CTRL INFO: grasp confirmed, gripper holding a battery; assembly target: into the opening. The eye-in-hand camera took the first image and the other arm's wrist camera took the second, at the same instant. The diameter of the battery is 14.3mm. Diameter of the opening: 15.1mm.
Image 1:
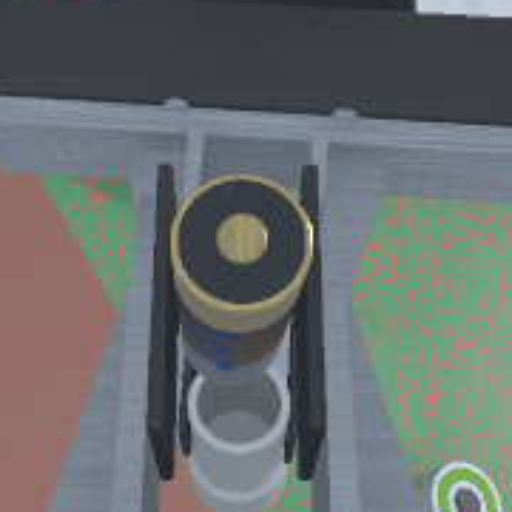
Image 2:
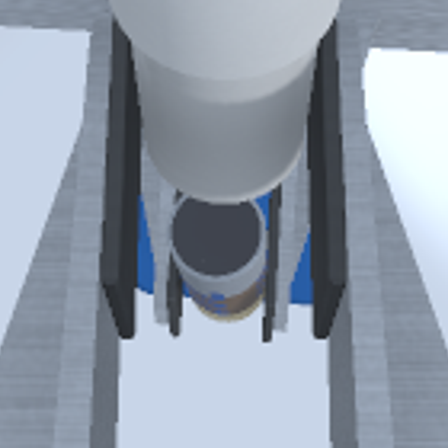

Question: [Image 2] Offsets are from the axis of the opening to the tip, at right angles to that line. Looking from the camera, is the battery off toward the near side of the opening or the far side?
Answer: Far side

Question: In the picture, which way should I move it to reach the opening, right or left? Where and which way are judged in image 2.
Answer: right

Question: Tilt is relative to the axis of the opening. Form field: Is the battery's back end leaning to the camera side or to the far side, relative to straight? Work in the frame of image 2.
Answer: The back end leans 10° to the far side.

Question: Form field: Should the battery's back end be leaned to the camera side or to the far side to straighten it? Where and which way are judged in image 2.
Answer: The back end should be leaned 10° to the camera side.

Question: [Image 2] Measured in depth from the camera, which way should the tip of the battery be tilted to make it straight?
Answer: Away from the camera

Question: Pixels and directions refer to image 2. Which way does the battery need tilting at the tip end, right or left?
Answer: Right

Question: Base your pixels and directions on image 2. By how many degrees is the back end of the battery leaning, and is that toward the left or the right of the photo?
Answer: 2°, toward the right.
